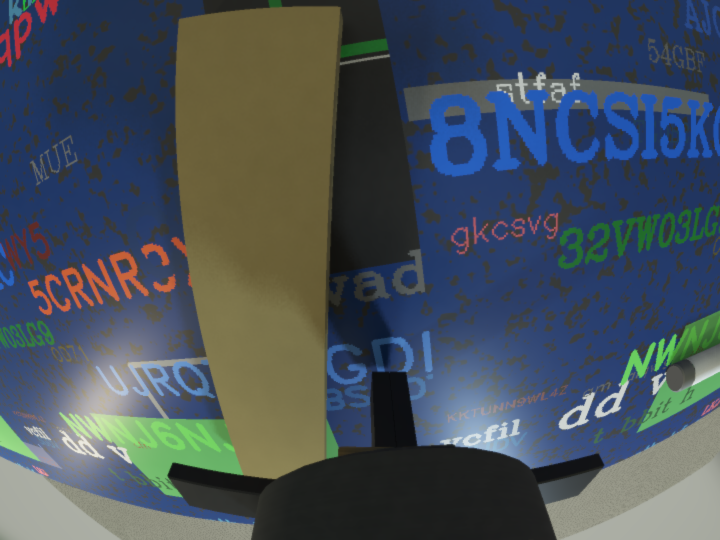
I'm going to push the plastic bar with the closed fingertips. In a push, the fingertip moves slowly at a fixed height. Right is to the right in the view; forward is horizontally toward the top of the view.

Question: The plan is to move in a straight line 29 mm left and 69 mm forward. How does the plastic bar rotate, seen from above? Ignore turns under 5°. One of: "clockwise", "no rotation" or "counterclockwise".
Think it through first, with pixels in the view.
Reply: The push goes from [387, 382] to [298, 212].
In the view, it goes mostly up.
The center of mass is at [265, 332].
The push's line passes right of the center of mass.
Pushing up, right of the center of mass, turns it counterclockwise.
Answer: counterclockwise

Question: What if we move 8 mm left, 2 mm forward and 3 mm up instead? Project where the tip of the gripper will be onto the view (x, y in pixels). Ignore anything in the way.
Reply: [367, 385]
